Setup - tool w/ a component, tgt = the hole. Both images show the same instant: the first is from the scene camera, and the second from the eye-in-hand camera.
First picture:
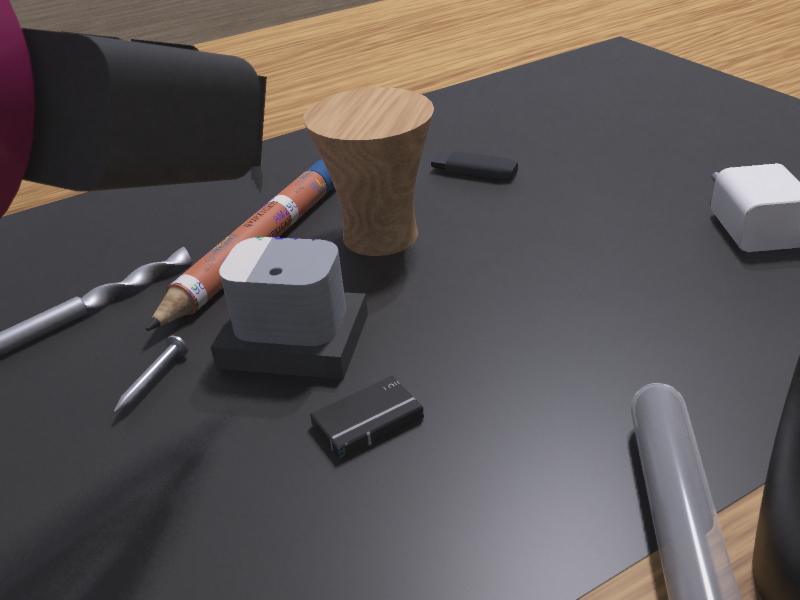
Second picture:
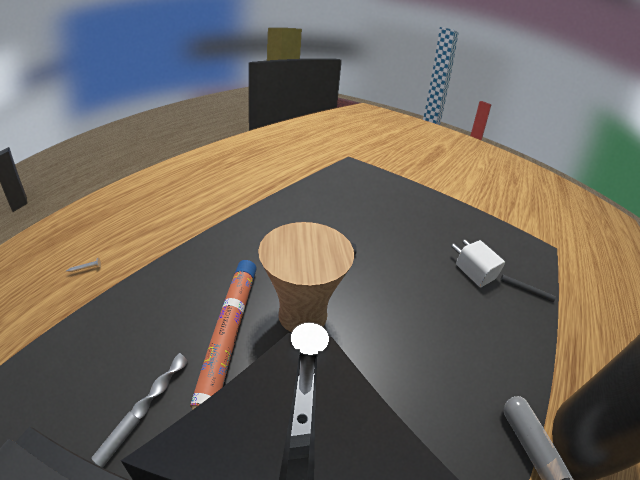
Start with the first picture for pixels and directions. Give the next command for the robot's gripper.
It's lined up and straight, so guide it straight in.
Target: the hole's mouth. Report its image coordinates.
(275, 271)
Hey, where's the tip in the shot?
(260, 193)
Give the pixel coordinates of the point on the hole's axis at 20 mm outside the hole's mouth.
(266, 225)
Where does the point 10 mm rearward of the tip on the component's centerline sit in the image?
(255, 168)
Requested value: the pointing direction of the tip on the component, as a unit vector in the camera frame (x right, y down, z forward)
[0.07, 0.80, 0.59]
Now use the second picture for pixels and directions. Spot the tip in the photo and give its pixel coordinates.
(304, 394)
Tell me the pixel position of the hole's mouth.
(302, 418)
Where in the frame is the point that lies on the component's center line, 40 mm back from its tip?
(309, 339)
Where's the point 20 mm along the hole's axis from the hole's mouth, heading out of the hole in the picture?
(303, 405)
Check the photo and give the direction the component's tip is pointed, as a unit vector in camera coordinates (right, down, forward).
[-0.08, 0.78, 0.62]
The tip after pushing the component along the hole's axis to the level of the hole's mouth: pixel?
(302, 418)
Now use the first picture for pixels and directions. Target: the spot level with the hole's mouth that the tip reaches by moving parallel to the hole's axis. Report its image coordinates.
(275, 271)
